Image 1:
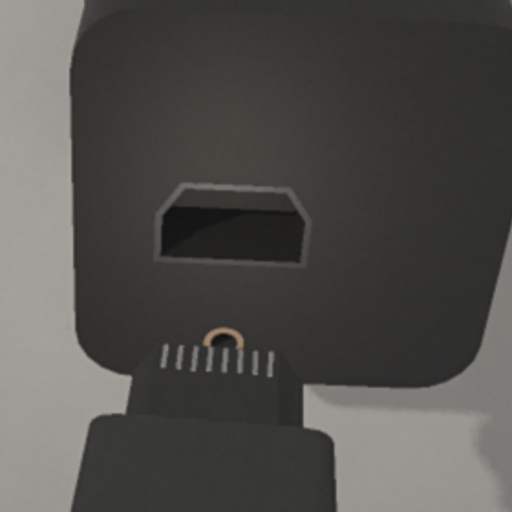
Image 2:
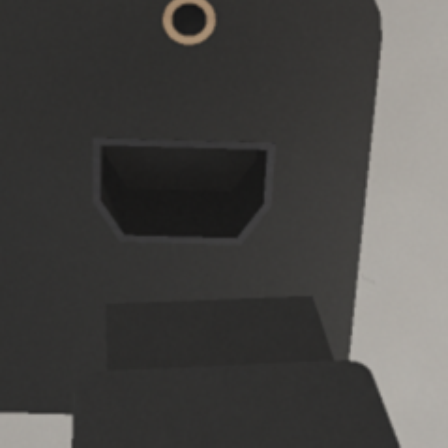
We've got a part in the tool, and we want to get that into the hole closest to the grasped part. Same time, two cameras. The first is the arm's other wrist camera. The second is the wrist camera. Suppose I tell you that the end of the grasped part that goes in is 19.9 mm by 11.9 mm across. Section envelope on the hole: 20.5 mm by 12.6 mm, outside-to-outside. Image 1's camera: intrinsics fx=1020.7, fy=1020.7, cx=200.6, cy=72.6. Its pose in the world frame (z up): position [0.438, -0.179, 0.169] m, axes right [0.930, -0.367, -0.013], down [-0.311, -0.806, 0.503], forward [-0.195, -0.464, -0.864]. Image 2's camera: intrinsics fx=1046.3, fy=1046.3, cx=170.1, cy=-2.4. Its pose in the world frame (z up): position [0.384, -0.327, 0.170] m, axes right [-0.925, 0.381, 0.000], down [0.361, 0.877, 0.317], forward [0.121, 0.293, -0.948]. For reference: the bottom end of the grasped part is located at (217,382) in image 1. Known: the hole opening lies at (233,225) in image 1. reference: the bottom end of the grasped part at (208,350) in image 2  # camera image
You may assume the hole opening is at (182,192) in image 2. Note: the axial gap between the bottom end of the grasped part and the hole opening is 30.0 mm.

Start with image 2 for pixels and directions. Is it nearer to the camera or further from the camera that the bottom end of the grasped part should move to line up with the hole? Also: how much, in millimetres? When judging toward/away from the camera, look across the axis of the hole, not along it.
0.8 mm nearer

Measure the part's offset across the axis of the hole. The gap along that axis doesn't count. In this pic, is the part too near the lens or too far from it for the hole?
Too far

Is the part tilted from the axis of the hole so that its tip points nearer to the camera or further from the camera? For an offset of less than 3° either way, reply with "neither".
neither

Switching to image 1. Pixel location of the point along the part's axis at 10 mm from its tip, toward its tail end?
(211,452)

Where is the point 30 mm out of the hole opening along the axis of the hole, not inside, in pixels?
(236,387)

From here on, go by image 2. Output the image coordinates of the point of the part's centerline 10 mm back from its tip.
(220,422)

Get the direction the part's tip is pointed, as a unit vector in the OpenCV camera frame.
[-0.07, -0.31, 0.95]

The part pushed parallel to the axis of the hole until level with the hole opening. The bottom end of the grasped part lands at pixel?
(200,197)

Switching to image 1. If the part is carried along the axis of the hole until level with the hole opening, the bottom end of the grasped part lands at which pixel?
(217,221)
